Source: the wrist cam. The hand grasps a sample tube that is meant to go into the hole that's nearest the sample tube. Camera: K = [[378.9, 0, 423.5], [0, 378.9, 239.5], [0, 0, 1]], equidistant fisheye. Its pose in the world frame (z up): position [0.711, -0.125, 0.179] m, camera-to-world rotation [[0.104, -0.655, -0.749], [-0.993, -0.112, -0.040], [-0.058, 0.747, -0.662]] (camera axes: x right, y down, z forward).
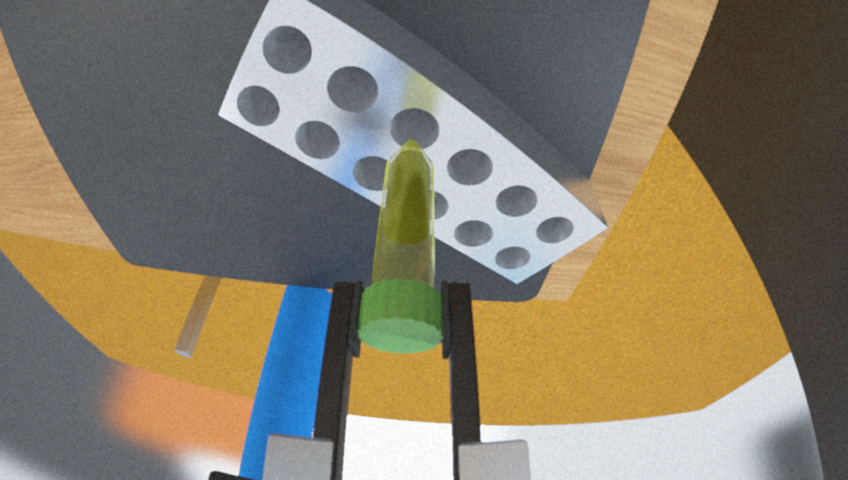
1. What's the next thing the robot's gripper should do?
Tilt the sample tube's rear end 2.7° left, pivoting on its tip. Shift the sample tube 1.6 mm closer to the camera. Then slide it straight in.
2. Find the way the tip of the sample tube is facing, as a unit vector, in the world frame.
[0.03, 0.05, -1.00]
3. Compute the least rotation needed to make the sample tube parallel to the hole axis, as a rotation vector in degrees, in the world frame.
[-3, 2, 0]
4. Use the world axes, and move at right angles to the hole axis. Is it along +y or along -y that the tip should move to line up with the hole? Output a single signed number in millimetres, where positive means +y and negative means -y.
-0.4
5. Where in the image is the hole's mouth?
(414, 129)
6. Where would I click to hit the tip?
(411, 143)
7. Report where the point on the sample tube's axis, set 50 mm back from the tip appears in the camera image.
(406, 228)
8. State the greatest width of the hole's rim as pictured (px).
50 px
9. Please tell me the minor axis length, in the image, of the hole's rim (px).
42 px
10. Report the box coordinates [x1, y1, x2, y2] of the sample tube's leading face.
[406, 139, 417, 148]
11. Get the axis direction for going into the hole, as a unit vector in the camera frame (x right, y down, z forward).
[0.06, -0.75, 0.66]
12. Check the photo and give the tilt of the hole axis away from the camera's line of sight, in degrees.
32.2°
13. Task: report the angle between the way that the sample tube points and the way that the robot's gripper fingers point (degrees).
1.9°
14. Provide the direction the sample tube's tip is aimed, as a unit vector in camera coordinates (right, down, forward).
[0.02, -0.77, 0.64]
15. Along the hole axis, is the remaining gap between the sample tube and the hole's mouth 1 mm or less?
no
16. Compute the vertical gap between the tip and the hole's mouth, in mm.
9.2 mm
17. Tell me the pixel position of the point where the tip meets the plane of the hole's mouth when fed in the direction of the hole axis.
(413, 132)
